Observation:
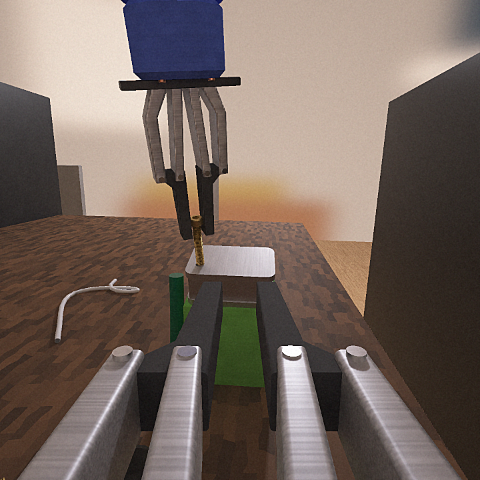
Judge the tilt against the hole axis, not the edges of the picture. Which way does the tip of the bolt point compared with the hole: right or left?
Right
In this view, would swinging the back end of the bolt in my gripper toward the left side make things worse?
Yes
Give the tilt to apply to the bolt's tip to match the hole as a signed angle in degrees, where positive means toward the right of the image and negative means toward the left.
-2°
